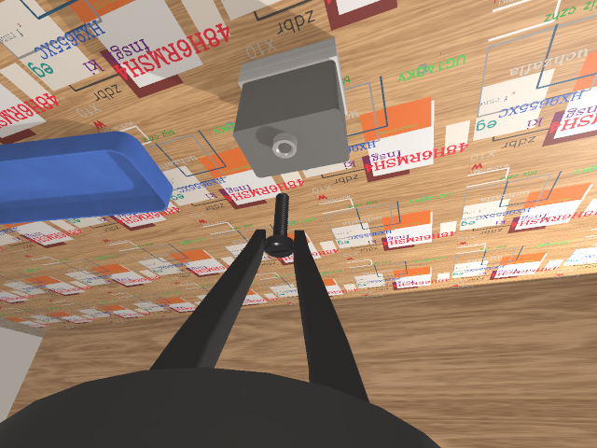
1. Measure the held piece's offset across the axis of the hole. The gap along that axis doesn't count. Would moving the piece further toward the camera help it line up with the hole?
Yes
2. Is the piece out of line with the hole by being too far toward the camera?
No
